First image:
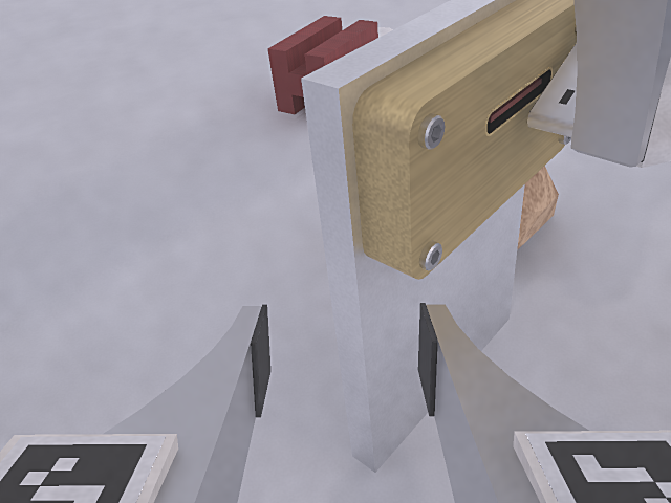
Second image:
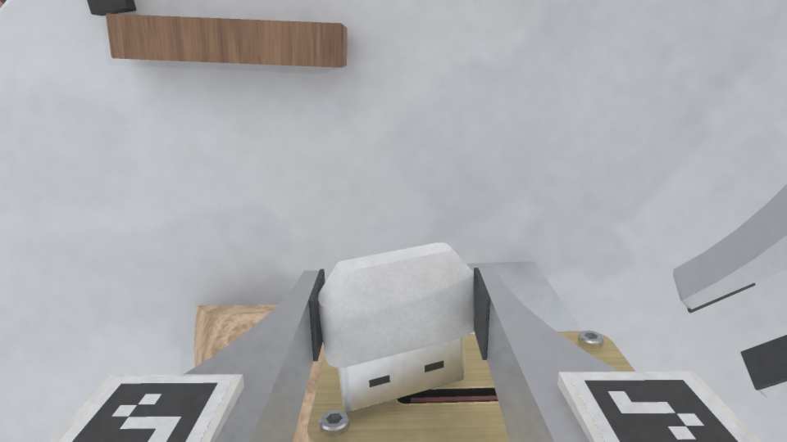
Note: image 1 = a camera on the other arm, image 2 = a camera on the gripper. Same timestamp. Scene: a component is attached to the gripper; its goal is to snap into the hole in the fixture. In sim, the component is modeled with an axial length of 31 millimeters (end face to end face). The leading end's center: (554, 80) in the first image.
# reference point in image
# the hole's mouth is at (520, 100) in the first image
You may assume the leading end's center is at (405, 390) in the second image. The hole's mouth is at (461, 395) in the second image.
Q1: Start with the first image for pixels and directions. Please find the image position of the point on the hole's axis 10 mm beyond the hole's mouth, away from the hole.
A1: (565, 110)
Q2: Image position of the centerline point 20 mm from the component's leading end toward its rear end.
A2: (648, 99)
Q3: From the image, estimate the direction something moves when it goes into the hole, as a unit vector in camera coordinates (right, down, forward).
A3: [-0.75, -0.36, 0.56]
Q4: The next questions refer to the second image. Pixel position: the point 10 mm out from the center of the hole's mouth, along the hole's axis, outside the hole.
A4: (461, 355)
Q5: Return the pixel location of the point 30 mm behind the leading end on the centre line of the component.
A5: (395, 260)
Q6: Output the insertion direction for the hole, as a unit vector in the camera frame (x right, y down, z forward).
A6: [0.04, 0.95, 0.32]
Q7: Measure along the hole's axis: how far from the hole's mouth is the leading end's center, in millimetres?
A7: 1.9 mm
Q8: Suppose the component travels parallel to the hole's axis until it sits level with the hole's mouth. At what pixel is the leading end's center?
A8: (405, 397)
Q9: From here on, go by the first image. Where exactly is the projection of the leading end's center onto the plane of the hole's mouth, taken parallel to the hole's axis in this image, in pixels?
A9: (547, 79)
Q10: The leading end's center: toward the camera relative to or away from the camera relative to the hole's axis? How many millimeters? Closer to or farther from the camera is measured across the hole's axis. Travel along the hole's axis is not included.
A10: away, 10.7 mm
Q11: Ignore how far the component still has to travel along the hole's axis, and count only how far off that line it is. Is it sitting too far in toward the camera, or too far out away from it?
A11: Too far out away from it
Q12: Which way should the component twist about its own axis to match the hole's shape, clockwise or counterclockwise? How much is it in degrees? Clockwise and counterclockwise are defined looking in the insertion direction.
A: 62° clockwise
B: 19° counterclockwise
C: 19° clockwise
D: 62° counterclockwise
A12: C
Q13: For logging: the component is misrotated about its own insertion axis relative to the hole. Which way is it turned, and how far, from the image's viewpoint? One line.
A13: counterclockwise 19 degrees
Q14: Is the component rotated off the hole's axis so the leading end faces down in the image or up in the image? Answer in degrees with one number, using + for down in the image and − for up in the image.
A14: 1
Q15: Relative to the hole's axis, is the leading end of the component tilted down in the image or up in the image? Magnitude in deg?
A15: down, 1°
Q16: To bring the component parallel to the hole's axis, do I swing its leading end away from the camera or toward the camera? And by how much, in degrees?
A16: away, 2°
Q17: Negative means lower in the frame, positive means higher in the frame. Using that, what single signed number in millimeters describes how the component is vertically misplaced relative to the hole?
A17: +5.5 mm
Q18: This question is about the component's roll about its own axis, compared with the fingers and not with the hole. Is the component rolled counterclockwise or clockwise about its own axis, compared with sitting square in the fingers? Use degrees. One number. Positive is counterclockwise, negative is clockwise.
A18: 19
